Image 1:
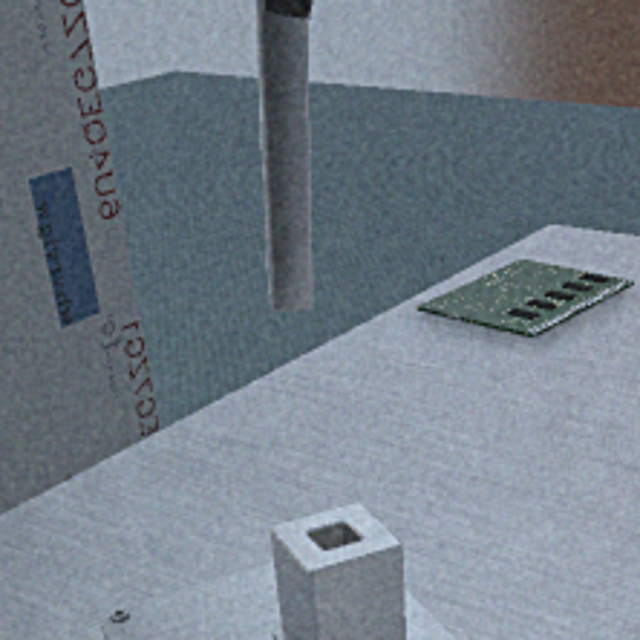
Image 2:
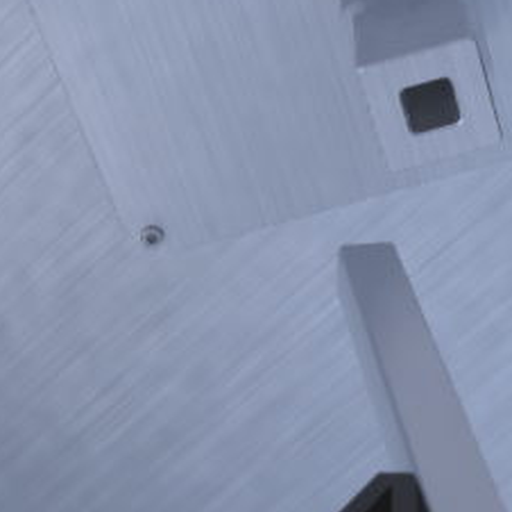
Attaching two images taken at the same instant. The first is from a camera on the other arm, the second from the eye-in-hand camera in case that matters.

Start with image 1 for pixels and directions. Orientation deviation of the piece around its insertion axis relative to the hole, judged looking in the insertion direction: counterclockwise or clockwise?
clockwise
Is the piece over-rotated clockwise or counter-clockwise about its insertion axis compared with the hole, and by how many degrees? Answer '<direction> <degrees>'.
clockwise 18
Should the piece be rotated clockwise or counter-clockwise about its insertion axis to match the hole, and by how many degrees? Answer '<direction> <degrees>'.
counter-clockwise 18
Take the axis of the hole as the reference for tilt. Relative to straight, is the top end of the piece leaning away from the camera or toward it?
It leans 8 degrees toward the camera.
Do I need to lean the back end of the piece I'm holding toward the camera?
No.
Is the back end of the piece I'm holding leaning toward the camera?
Yes.
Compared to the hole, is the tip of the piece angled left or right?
Left.
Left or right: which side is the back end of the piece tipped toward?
Right
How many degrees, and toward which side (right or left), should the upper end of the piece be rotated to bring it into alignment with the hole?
3° to the left
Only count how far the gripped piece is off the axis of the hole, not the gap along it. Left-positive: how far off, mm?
4.3 mm
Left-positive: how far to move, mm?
-4.3 mm
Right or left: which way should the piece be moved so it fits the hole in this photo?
right
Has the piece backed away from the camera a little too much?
Yes
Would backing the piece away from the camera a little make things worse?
Yes
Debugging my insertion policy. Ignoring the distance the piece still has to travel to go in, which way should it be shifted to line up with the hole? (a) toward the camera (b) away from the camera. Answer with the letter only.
a
